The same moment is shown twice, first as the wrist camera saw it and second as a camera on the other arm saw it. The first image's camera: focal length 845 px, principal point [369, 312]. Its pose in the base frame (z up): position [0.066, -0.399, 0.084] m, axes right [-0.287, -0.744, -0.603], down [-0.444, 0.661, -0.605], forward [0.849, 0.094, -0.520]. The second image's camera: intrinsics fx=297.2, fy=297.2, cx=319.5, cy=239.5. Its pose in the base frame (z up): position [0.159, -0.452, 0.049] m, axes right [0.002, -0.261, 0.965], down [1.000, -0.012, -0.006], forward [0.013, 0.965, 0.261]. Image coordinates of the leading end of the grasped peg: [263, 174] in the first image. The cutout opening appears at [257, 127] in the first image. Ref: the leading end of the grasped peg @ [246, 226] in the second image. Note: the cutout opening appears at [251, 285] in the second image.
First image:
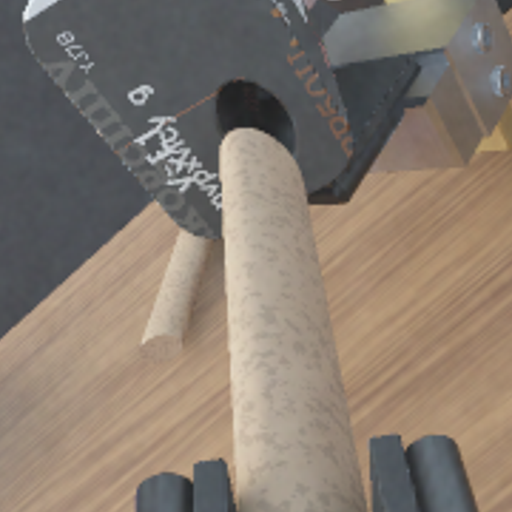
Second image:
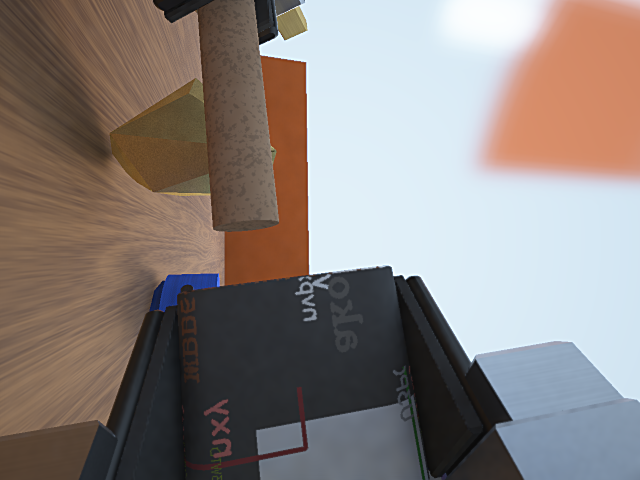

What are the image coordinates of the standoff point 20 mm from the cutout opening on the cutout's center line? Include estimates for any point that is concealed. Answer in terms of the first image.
[268, 214]
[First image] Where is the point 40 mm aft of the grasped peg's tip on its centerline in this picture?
[296, 436]
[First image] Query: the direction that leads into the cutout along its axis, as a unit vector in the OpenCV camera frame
[-0.16, -0.62, 0.76]
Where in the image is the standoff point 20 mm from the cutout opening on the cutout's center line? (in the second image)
[242, 186]
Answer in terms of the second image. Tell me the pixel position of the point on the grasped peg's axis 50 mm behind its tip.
[227, 13]
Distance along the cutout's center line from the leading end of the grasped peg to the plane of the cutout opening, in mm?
11.7 mm
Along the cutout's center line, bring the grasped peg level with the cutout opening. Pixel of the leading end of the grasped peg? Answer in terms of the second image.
[252, 285]
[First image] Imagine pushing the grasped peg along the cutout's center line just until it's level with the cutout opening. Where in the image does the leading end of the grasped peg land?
[257, 127]
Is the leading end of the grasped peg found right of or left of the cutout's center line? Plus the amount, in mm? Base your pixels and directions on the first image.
0.0 mm
